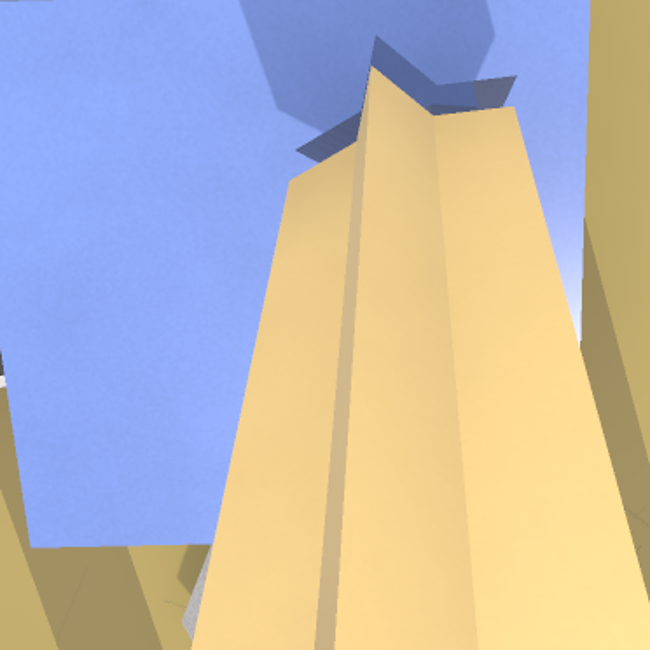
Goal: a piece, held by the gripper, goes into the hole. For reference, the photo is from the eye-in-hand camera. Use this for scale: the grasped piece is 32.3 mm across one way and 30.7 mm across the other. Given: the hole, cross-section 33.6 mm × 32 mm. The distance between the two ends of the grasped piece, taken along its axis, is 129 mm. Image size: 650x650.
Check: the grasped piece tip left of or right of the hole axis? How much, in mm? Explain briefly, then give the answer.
Tip at (413, 174), hole at (417, 147)
Gap along the axis ≈ 8.4 mm
Pushed straight in, it lands at (412, 154)
Its miss has a component of 5.2 px left
Scale that way ≈ 6.96 px/mm
Offset = 5.2 / 6.96 = 0.7 mm
Answer: left, 0.7 mm
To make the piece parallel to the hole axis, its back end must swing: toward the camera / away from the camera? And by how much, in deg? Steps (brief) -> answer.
If it were straight, the piece would be seen about 21° from end-on
It's seen about 21° from end-on
Its back end leans 21 - 21 = 0°
Answer: 0°
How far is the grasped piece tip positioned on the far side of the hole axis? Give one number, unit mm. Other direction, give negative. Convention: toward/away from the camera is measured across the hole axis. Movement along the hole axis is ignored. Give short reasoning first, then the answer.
Tip at (413, 174), hole at (417, 147)
Gap along the axis ≈ 8.4 mm
Pushed straight in, it lands at (412, 154)
Its miss has a component of 6.5 px away from the camera
Scale that way ≈ 6.54 px/mm
Offset = 6.5 / 6.54 = 1.0 mm
Answer: 1.0
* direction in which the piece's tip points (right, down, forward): [0.00, -0.36, 0.93]
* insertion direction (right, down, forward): [0.00, -0.36, 0.93]
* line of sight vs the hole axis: 20°
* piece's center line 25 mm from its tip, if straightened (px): (415, 248)
